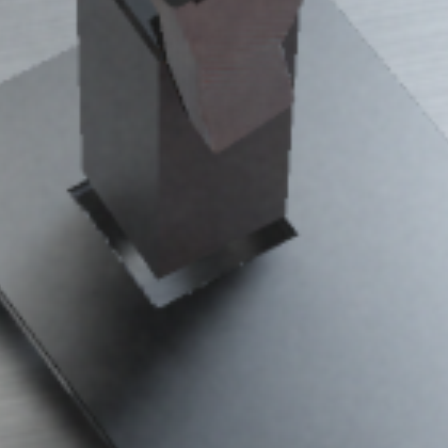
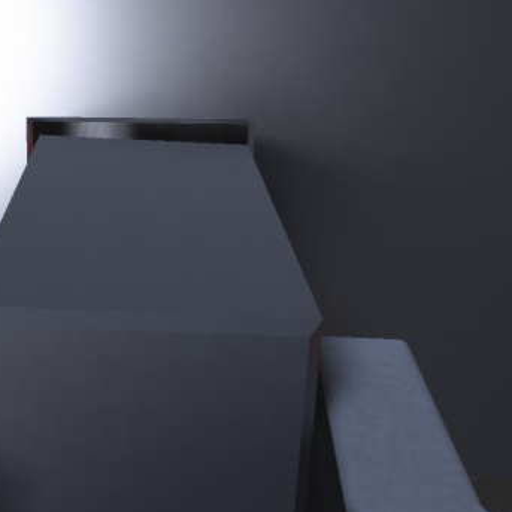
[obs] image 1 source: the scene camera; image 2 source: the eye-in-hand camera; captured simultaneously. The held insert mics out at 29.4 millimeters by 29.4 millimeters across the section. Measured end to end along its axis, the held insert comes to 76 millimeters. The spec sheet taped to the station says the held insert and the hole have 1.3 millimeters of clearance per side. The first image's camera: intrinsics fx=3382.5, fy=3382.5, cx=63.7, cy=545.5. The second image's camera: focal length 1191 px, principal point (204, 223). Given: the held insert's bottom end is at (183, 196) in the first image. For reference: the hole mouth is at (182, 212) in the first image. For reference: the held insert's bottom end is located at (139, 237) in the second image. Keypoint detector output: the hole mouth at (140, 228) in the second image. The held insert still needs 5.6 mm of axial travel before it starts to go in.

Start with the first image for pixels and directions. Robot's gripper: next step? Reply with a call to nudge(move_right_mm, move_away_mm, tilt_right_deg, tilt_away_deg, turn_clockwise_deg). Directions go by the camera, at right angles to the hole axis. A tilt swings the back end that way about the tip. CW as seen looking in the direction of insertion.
nudge(0.0, 0.0, 2, 2, -2)
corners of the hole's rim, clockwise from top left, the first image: (71, 190), (205, 121), (293, 233), (158, 305)
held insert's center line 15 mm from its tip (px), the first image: (184, 154)
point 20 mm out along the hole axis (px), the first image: (186, 154)
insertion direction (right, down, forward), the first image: [-0.01, 0.48, 0.88]
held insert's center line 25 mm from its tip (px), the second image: (138, 291)
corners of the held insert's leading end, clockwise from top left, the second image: (48, 141), (238, 151), (226, 328), (43, 321)
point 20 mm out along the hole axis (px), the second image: (138, 262)
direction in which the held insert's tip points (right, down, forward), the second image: [-0.05, -0.26, 0.96]
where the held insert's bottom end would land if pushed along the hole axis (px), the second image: (140, 228)
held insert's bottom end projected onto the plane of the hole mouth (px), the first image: (182, 212)
